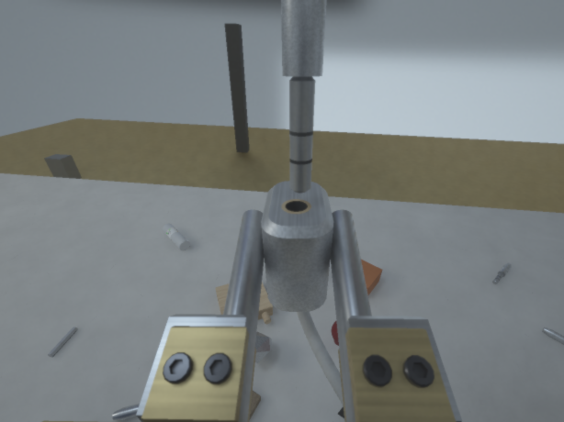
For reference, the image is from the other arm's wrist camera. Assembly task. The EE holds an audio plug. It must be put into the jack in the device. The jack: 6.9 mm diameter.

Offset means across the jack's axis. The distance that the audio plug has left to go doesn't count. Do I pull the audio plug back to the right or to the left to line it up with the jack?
left

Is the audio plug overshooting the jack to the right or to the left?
right

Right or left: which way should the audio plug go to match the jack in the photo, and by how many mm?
Left, 1.2 mm

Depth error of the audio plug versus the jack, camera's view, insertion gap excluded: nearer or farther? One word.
farther
